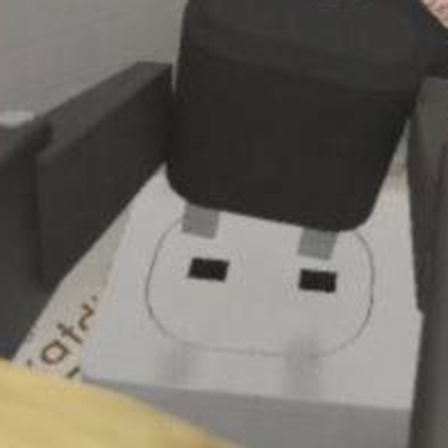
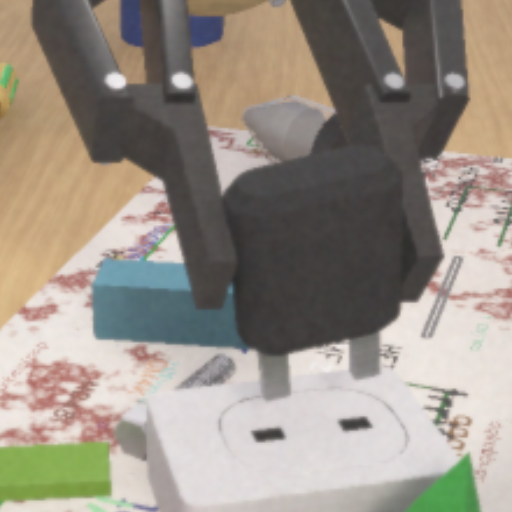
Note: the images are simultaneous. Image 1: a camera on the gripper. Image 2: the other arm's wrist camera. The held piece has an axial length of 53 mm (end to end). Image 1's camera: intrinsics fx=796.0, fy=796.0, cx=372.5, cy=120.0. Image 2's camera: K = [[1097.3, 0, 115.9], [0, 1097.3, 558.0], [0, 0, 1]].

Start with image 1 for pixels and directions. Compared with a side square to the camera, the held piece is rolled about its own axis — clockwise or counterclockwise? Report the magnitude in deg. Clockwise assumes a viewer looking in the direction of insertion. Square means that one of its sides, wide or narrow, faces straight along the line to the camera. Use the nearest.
counterclockwise, 3 degrees

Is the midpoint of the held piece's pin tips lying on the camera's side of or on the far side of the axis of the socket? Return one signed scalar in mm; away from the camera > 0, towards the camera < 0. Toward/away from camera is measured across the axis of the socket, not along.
-0.7

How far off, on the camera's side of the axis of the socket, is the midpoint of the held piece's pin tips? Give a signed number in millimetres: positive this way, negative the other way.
0.7

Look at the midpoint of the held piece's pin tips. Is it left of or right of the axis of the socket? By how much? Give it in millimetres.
left, 1.5 mm

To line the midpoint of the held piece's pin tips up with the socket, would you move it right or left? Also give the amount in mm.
right, 1.5 mm

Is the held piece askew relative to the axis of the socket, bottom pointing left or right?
left
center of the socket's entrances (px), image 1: (263, 275)
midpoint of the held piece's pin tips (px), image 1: (257, 240)
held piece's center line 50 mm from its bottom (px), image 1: (309, 33)
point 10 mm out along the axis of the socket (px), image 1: (264, 243)
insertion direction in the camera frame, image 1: [-0.12, 0.73, 0.67]
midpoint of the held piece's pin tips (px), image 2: (320, 385)
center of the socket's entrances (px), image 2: (312, 429)
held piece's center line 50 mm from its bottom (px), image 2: (311, 184)
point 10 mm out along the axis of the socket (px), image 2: (315, 394)
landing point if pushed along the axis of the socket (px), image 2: (316, 426)
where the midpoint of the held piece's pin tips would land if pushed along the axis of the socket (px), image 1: (255, 277)

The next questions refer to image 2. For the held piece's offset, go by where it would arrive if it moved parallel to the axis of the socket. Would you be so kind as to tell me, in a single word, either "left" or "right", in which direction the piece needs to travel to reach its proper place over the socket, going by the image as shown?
left

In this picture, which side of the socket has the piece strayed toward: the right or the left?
It has strayed toward the right.
